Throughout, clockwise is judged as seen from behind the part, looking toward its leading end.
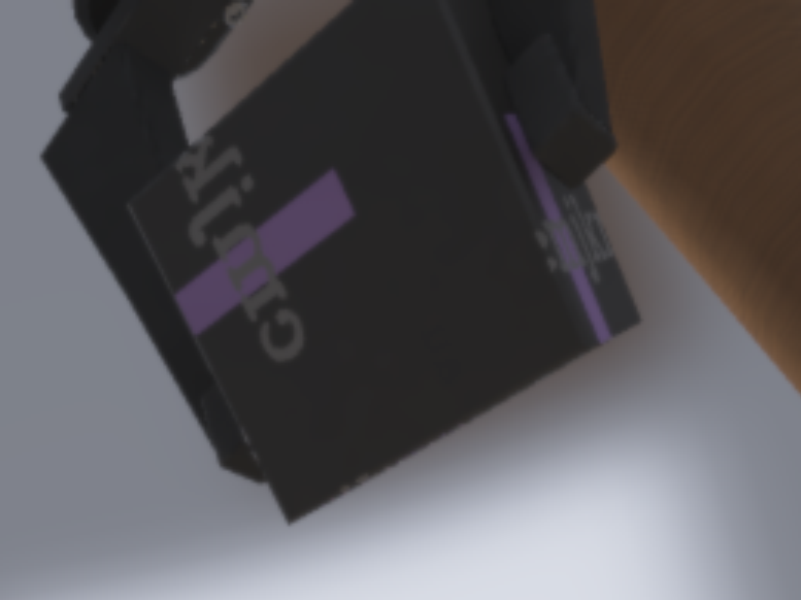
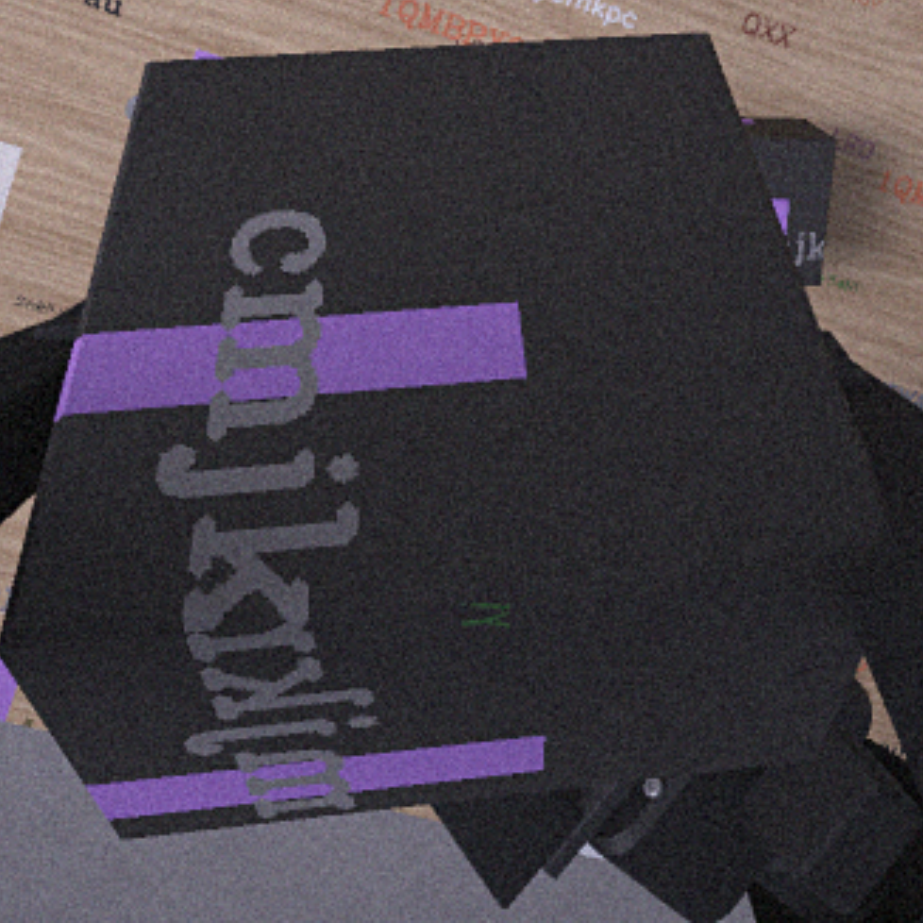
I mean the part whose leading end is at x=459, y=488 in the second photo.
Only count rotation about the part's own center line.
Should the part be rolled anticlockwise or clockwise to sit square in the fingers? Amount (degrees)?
10° clockwise
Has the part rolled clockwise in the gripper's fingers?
No
